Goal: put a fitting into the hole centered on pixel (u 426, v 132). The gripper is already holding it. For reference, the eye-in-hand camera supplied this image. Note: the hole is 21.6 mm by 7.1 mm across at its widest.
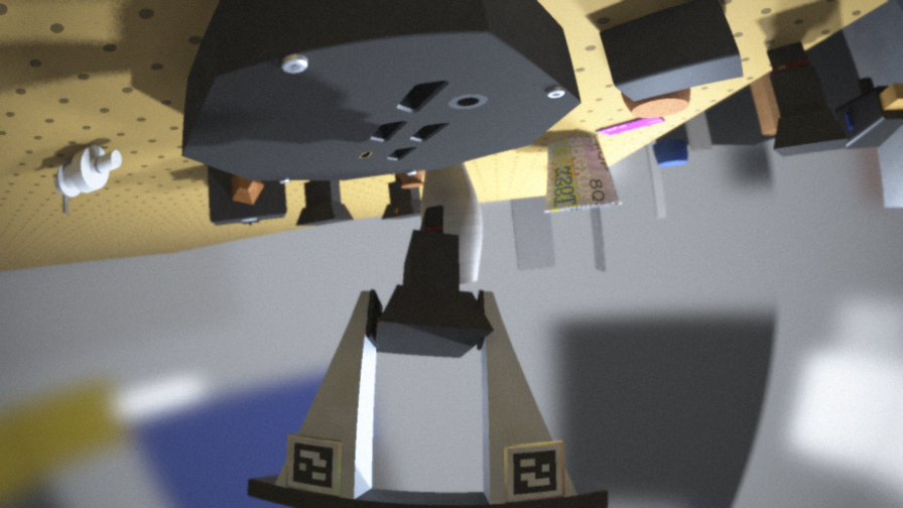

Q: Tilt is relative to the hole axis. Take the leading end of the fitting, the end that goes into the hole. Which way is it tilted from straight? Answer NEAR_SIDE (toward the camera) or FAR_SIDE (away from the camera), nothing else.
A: FAR_SIDE

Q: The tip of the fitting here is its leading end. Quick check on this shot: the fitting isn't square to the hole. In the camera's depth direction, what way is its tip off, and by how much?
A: Away from the camera, 33°

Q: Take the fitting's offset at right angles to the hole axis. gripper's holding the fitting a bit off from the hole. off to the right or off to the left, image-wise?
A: to the left

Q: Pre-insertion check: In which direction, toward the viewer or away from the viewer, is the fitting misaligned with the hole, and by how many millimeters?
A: Away from the viewer, 5.9 mm

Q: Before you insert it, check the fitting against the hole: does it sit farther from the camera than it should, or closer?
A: Farther

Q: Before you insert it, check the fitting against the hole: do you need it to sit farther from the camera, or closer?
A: Closer

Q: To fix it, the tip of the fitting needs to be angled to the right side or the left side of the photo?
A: It needs to be angled to the left side.

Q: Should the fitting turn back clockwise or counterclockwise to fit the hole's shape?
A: clockwise

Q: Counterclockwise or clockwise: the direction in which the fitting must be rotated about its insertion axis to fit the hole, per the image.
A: clockwise

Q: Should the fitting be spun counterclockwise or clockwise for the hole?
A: Clockwise
